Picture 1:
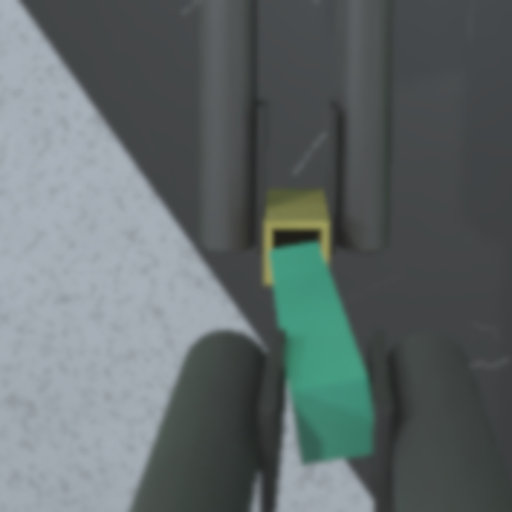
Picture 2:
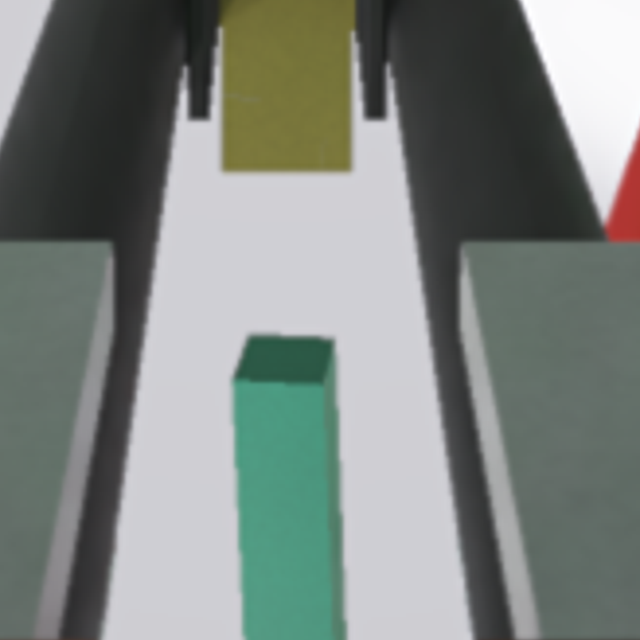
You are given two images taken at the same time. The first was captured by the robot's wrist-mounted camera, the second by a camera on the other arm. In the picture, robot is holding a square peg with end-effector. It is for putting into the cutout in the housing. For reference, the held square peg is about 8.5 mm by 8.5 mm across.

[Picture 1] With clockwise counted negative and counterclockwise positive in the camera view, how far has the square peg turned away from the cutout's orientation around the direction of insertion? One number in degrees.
+9°
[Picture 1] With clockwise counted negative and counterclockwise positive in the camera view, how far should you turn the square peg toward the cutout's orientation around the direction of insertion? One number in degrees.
-9°
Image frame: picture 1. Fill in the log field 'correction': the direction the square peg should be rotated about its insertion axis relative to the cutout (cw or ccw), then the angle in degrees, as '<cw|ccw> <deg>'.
cw 9
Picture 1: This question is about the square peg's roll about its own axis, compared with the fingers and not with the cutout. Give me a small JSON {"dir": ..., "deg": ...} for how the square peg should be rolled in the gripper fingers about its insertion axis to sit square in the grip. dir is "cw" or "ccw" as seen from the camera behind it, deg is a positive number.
{"dir": "cw", "deg": 9}
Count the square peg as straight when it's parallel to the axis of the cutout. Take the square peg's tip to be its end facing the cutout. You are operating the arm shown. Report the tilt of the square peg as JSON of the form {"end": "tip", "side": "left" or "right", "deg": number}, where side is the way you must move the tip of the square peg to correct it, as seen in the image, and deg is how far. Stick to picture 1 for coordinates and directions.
{"end": "tip", "side": "right", "deg": 2}
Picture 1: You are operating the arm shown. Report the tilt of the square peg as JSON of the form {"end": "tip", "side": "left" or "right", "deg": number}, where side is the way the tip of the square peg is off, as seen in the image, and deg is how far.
{"end": "tip", "side": "left", "deg": 2}
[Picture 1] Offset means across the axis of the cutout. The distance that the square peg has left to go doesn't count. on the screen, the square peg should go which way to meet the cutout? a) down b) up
a
